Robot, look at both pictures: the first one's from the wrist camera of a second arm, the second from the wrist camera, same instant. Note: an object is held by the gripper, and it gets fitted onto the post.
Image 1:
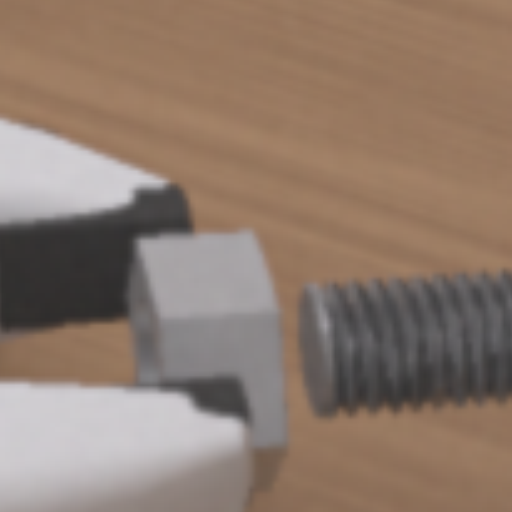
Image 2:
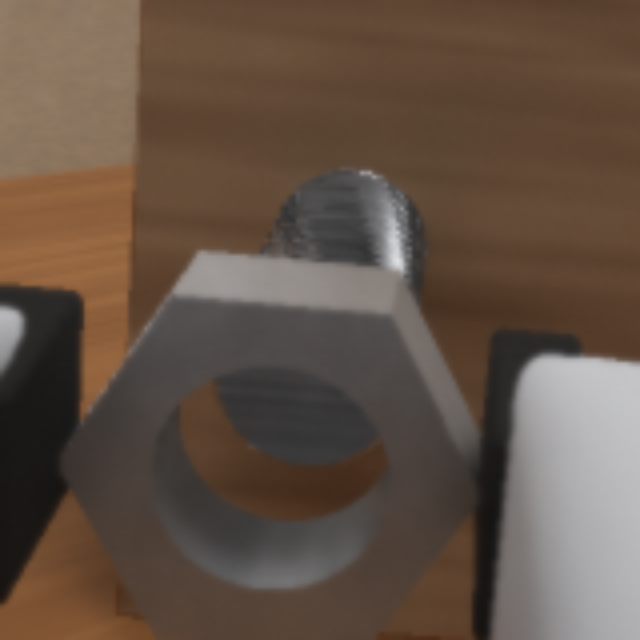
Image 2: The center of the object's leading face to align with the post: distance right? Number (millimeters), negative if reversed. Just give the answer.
0.4
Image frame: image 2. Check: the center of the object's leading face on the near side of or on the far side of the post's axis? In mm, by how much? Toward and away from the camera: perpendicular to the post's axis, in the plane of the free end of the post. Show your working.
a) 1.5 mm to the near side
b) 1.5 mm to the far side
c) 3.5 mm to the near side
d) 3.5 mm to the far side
Image 2: leading end at (289, 420), post at (309, 379)
Image 1: leading end at (265, 363), post at (310, 351)
Let g be the gap along the axis, d the offset away from image 2's camera, and s the offset to the right in image 2
s ≈ -0.4 mm
In image 2 it looks 2.6 mm out along the axis: 0.3 g + 0.95 d + 0.01 s = 2.6
In image 1 it looks 4.0 mm out along the axis: 0.98 g + 0.14 d - 0.12 s = 4.0
Solving: g = 3.8 mm, d = 1.5 mm
So: b
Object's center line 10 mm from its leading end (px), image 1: (150, 371)
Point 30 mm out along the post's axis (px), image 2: (251, 572)
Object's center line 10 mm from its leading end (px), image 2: (271, 478)
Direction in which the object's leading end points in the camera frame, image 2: [-0.07, -0.29, 0.95]
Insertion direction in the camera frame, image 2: [-0.07, -0.29, 0.95]
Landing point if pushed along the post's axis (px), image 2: (295, 400)
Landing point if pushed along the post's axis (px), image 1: (308, 359)
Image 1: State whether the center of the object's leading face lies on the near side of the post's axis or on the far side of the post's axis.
Far side
